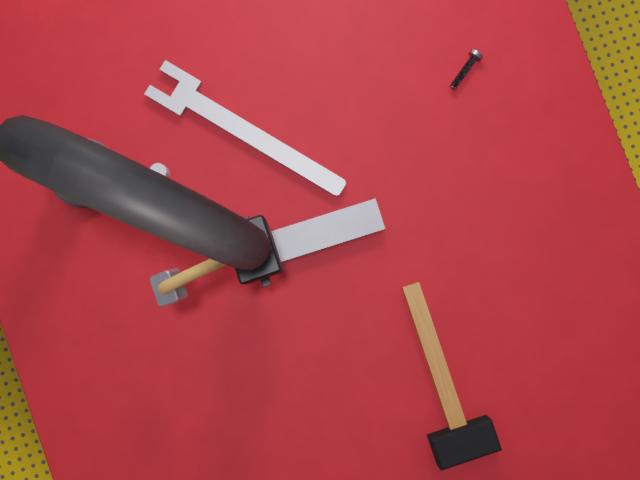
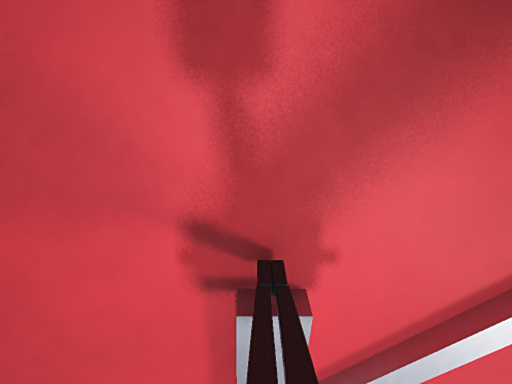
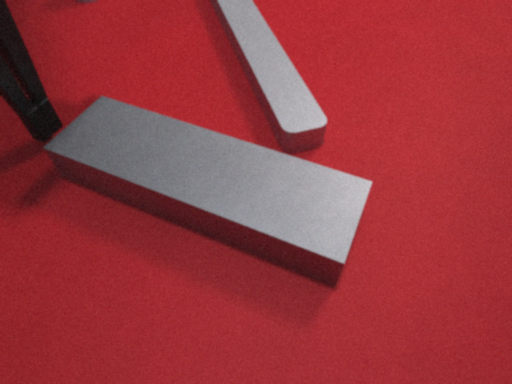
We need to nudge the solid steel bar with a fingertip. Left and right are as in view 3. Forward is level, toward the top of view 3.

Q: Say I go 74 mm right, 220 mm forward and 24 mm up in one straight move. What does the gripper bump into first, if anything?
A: Nothing
